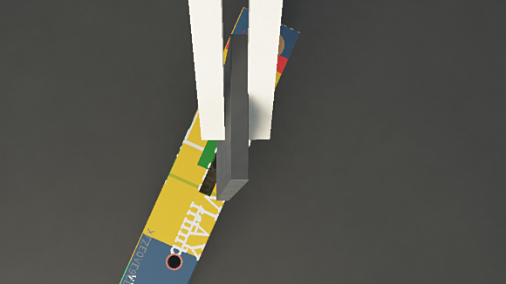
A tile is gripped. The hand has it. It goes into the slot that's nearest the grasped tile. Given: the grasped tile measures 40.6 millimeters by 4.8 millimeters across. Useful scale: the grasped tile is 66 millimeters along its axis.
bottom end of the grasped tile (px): [222, 150]
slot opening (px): [222, 152]
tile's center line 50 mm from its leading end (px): [234, 120]
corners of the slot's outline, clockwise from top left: [235, 109], [246, 114], [210, 196], [198, 191]
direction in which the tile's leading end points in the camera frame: [-0.09, 0.15, 0.98]
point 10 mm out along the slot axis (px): [222, 152]
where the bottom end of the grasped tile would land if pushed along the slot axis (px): [222, 153]

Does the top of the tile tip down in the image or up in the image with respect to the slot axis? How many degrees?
up, 8.5°

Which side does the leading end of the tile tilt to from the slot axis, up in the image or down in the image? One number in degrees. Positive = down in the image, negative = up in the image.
8.5

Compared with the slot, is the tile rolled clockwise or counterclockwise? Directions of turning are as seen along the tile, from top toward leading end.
counterclockwise

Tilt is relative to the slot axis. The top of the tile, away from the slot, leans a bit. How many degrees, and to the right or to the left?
4.2° to the right

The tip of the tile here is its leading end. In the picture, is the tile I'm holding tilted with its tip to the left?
Yes
